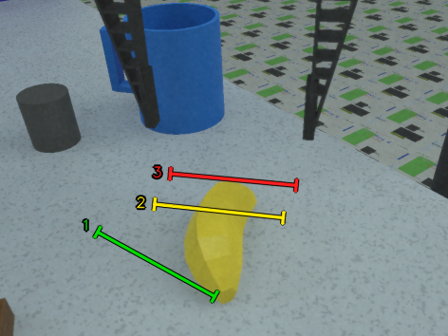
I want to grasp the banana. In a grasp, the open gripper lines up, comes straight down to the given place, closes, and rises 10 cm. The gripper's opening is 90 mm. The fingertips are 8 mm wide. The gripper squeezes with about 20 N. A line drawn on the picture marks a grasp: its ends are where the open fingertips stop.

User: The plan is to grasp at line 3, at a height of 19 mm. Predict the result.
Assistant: A finger catches its edge, and pushes it aside.
